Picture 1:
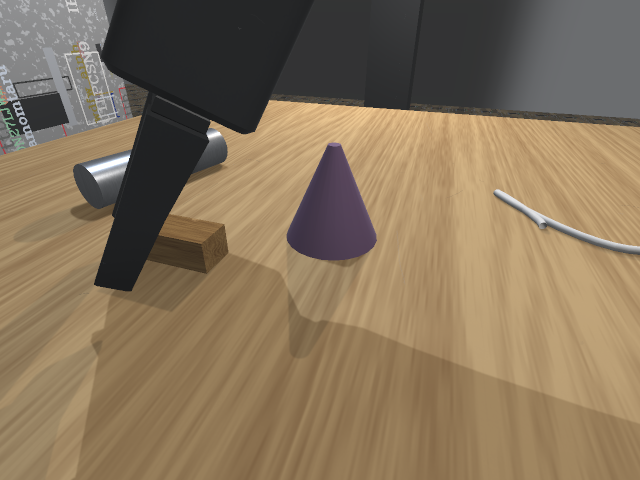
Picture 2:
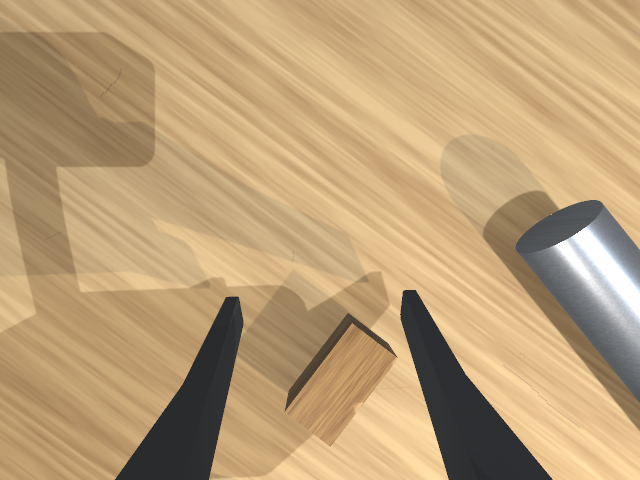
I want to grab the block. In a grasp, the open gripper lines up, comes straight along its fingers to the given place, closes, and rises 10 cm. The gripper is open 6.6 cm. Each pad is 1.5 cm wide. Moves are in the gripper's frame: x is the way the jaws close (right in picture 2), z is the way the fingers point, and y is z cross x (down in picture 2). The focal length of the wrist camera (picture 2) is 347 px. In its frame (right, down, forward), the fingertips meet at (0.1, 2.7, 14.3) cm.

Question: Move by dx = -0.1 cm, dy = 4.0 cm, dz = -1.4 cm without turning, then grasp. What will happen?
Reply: It's held firmly, and lifts cleanly.
